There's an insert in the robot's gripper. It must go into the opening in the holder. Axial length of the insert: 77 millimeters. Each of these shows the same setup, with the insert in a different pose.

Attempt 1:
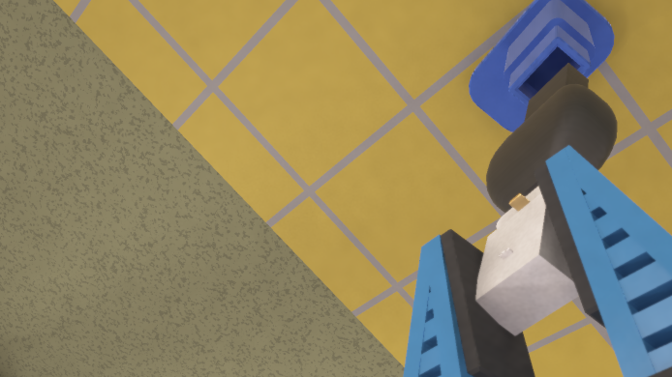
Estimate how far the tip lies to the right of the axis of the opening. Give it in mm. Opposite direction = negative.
1.5

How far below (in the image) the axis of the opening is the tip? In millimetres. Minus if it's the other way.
-2.9

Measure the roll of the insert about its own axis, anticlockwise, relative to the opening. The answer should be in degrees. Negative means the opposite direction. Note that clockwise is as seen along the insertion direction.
-0.3

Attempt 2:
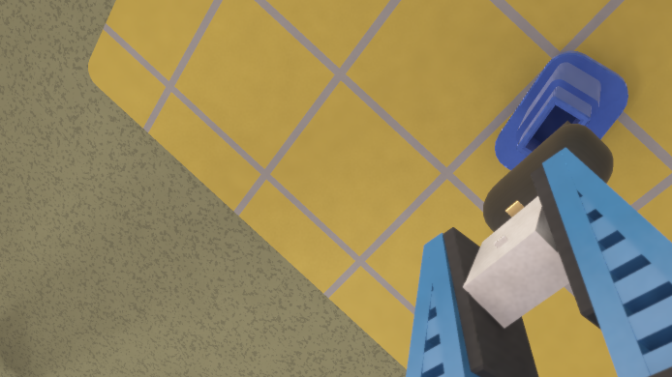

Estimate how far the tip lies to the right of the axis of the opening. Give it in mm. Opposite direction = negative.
2.5

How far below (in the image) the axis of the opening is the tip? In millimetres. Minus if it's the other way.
-3.6

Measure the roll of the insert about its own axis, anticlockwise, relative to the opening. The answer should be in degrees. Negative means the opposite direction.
-12.8
